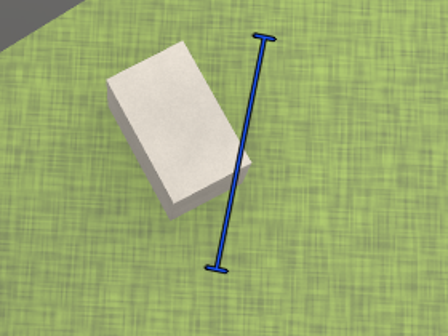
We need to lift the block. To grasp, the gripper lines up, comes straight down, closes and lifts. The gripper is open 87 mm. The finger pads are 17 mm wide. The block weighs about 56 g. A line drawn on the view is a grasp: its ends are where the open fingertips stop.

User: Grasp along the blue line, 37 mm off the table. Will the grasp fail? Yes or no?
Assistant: Yes
